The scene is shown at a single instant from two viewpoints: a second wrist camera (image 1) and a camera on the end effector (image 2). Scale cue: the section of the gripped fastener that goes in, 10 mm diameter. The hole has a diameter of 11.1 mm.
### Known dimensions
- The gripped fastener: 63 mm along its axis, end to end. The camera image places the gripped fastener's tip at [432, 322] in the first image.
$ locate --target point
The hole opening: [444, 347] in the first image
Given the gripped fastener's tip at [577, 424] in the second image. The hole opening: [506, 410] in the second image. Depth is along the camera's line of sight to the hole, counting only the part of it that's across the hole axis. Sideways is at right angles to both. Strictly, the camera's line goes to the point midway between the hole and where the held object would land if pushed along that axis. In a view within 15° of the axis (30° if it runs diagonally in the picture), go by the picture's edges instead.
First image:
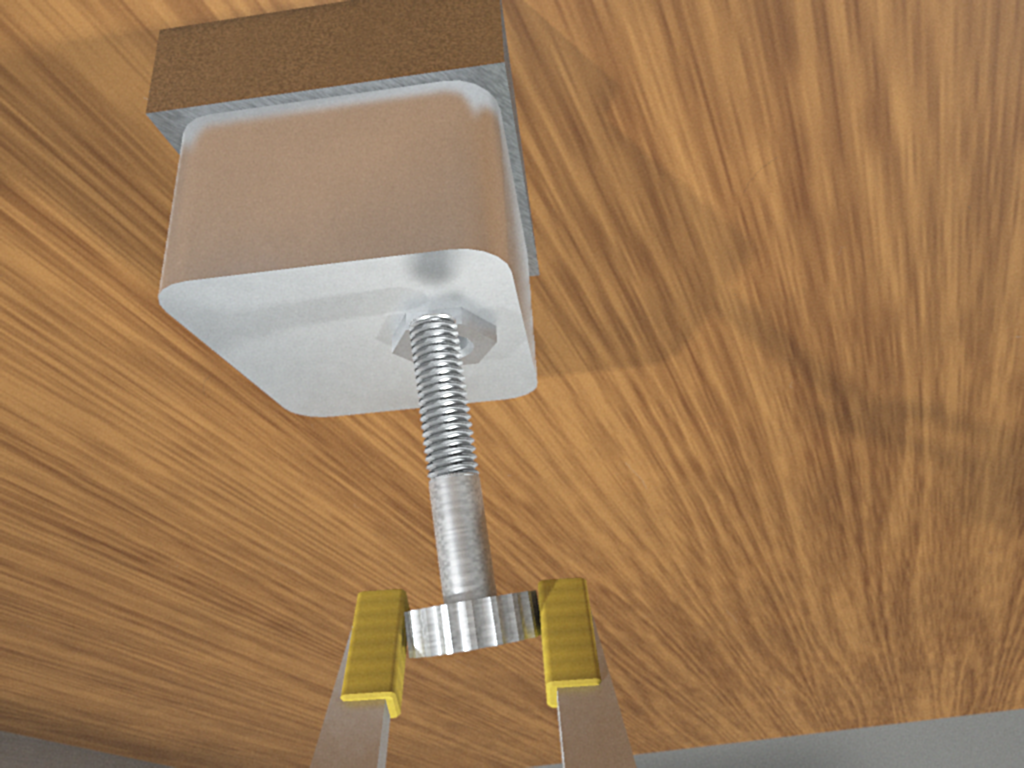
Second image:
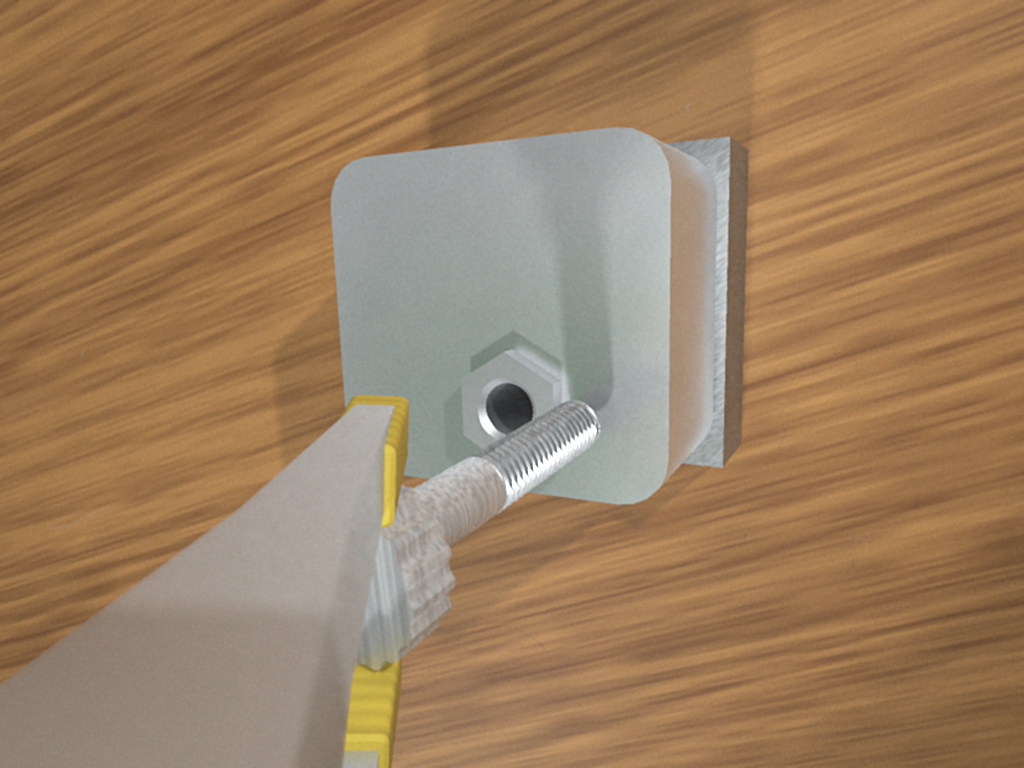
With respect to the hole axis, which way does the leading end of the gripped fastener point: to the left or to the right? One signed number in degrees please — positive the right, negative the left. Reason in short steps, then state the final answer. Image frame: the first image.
Leading end at [432, 322]
50 mm back along its center line: [467, 573]
If it were straight, that would be at [436, 574]
The difference has a component of 30.7 px to the right
At about 5.6 px/mm, that's 30.7 / 5.6 = 5.5 mm
Its rear end leans asin(5.5 / 50) = 6° that way, so its leading end points to the left
Final answer: -6
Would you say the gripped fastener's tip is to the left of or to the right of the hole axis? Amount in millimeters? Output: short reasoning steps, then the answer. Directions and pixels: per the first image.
Leading end at [432, 322], hole at [444, 347]
Gap along the axis ≈ 2.1 mm
Pushed straight in, it lands at [432, 313]
Its miss has a component of 11.2 px to the left
Scale that way ≈ 4.66 px/mm
Offset = 11.2 / 4.66 = 2.4 mm
Final answer: 2.4 mm left
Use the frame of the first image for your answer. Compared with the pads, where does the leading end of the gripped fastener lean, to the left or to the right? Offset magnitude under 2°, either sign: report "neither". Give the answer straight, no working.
Left
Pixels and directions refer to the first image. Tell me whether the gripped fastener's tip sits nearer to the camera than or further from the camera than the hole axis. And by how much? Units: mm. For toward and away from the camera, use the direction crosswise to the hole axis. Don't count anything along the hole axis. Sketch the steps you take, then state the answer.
The first image: leading end at [432, 322], hole at [444, 347]
The second image: leading end at [577, 424], hole at [506, 410]
Let g be the gap along the axis, d the offset away from the first image's camera, and s the offset to the right in the first image
s ≈ -2.4 mm
In the first image it looks -5.2 mm out along the axis: 0.9 g + 0.43 d = -5.2
In the second image it looks 7.8 mm across the axis (down is positive): -0.59 d + 0.8 s = 7.8
Solving: g = 2.1 mm, d = -16.5 mm
Final answer: 16.5 mm nearer
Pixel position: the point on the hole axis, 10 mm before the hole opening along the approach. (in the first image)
[445, 388]
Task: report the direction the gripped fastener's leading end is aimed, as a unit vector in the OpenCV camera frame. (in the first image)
[-0.16, -0.94, 0.30]
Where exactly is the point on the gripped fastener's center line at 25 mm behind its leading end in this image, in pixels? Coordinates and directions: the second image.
[507, 469]
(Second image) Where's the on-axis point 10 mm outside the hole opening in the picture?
[482, 421]
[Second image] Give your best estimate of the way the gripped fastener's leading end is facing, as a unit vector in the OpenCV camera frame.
[0.54, -0.25, 0.81]
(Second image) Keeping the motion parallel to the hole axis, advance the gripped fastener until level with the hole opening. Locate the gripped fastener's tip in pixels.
[581, 421]
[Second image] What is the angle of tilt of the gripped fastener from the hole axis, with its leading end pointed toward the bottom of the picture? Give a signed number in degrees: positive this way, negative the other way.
-2
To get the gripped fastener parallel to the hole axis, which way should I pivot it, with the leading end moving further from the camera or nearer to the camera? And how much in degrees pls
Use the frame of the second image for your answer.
7° further
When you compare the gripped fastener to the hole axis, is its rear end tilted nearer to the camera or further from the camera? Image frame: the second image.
Further
